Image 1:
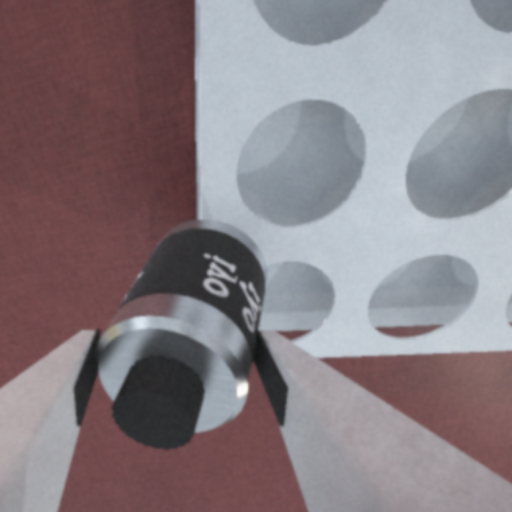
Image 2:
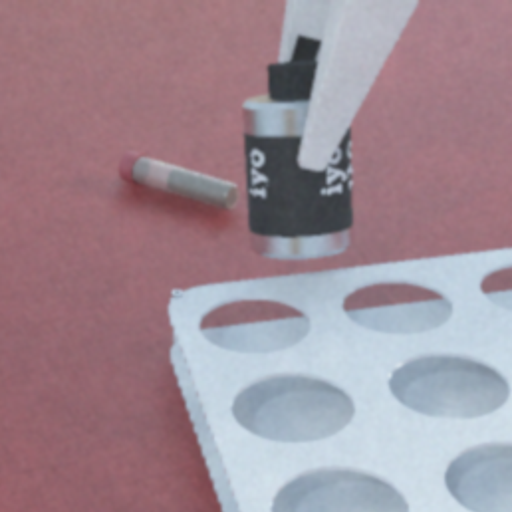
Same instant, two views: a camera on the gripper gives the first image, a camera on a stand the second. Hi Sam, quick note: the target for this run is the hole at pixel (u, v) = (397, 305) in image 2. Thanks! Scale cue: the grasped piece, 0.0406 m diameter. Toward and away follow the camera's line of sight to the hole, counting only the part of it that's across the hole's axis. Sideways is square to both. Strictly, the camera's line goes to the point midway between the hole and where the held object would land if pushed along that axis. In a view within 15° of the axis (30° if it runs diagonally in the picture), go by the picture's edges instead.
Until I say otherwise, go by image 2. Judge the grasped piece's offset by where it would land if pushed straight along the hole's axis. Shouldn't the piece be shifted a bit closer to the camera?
Yes
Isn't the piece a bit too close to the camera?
No
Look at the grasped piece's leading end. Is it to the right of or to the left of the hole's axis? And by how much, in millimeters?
38 mm left
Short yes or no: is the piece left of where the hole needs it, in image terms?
Yes
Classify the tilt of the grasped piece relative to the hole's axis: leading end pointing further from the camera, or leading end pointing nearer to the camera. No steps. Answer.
Nearer
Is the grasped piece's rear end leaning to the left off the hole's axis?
Yes
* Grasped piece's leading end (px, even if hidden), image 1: (209, 270)
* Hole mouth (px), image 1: (300, 169)
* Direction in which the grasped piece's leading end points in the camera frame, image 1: [0.26, -0.59, 0.76]
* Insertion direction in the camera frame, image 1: [0.00, -0.61, 0.79]
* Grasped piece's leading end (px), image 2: (301, 248)
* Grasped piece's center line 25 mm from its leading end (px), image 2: (299, 183)
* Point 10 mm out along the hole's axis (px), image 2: (399, 282)
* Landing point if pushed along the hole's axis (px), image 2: (300, 276)
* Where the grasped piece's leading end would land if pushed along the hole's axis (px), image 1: (206, 253)
